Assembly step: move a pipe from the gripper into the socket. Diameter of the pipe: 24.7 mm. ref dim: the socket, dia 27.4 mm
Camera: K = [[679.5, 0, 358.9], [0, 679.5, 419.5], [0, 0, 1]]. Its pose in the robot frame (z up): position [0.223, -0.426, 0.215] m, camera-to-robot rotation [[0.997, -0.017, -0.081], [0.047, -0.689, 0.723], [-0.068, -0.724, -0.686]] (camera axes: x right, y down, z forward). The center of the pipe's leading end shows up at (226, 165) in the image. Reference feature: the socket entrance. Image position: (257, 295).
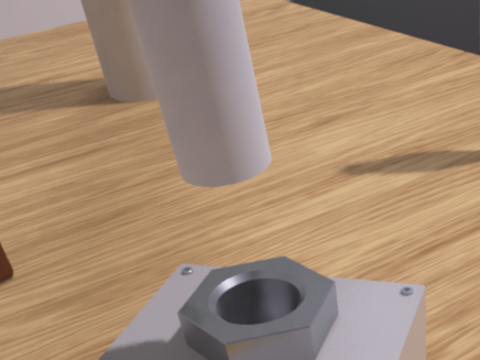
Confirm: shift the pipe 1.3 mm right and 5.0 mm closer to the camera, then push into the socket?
No. That move goes the wrong way. Tilt the pipe's tail end 3 degrees right, pivoting on its leading end. Shift the pipe 1.3 mm right and 5.0 mm farther from the camera. Then guide it straight in.

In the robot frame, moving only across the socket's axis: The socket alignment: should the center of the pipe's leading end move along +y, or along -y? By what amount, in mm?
+y, 5.1 mm

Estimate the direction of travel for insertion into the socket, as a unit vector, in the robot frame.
[0.00, 0.00, -1.00]

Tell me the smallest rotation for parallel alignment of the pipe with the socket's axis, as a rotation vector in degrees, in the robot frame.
[-1, 2, 0]

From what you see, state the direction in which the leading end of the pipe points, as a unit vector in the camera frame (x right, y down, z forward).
[0.11, 0.71, 0.70]

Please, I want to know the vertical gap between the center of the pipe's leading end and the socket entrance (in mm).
44.5 mm

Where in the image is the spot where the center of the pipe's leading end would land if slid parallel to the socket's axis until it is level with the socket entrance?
(255, 304)

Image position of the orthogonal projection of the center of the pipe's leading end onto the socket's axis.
(229, 157)

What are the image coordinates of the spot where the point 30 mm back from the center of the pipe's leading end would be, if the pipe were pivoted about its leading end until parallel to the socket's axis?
(200, 42)

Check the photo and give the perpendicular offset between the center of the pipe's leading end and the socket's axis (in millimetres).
5.1 mm
